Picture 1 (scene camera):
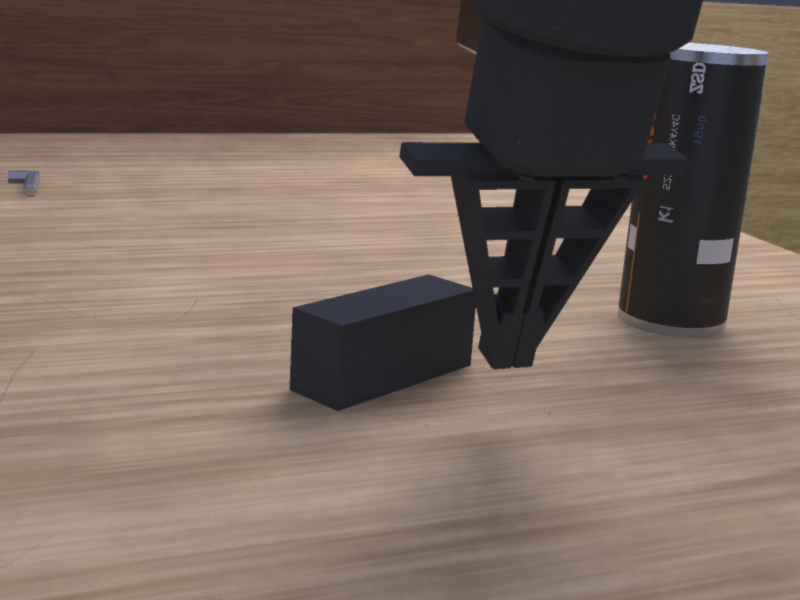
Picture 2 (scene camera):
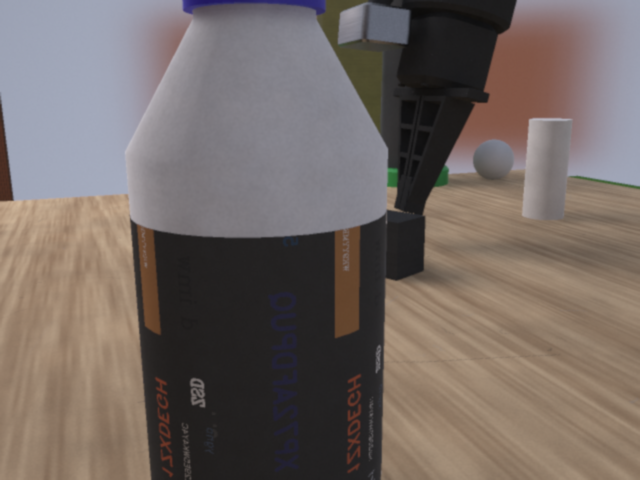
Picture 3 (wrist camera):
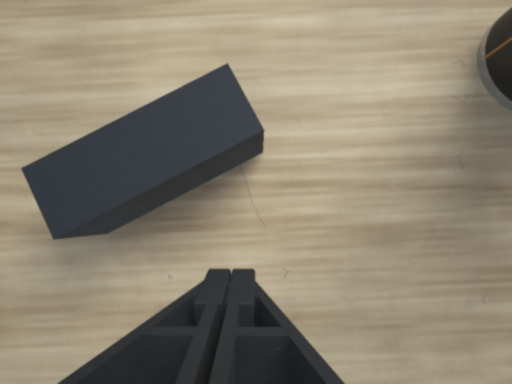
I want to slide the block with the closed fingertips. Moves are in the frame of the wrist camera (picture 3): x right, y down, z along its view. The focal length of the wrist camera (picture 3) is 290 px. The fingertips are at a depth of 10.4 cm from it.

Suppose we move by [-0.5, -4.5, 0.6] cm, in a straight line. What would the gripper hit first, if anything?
The block
